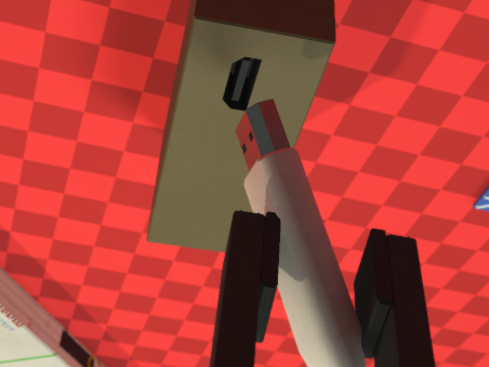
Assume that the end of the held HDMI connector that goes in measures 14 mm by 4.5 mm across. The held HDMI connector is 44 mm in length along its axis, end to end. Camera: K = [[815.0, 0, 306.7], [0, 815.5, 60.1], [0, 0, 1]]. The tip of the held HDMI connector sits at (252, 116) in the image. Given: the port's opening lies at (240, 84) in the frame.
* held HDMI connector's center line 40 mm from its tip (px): (332, 350)
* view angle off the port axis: 47.2 deg
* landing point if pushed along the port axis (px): (255, 68)
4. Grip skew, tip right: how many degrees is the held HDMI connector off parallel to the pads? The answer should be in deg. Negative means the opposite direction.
-26.8
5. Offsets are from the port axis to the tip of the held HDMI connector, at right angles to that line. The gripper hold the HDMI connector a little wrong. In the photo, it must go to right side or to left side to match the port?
Left side
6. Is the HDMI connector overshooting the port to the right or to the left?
right
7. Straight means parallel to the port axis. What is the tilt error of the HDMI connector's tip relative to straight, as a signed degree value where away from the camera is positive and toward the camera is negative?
-22.3°
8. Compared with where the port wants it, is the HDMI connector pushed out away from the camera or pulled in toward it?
Pulled in
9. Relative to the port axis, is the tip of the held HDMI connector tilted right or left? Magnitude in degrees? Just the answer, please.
left, 21.8 deg
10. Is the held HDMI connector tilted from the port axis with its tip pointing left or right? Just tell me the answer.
left
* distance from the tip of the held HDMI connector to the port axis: 5.1 mm
